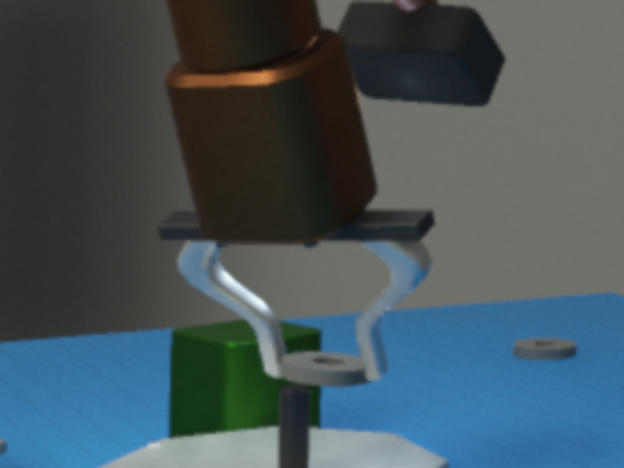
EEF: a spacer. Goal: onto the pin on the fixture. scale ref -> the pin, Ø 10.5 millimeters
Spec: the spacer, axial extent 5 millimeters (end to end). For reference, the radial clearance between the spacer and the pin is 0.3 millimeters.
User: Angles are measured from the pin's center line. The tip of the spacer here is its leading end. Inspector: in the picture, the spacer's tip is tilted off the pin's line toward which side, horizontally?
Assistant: Left

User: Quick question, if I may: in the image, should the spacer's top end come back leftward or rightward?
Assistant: It should come back 5° leftward.

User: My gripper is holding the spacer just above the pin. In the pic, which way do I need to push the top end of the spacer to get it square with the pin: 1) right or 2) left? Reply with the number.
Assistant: 2

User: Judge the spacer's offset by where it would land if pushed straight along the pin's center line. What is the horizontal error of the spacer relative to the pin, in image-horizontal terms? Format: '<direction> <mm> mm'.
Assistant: right 11 mm
